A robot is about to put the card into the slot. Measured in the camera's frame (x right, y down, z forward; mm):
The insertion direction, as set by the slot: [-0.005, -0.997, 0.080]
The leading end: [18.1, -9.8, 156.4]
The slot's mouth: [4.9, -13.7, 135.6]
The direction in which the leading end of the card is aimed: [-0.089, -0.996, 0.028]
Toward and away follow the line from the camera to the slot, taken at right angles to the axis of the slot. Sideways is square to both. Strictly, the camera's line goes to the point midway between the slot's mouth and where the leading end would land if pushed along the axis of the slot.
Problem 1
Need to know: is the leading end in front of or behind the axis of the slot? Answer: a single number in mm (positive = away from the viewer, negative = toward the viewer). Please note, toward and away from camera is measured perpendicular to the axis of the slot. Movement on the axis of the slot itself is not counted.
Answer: 22

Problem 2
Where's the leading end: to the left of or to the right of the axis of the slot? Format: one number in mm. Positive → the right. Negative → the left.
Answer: 11

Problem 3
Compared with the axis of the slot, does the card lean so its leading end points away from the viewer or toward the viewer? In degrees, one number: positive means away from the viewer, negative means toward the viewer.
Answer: -3

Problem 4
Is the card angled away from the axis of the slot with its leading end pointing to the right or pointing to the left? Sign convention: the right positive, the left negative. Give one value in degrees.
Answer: -5
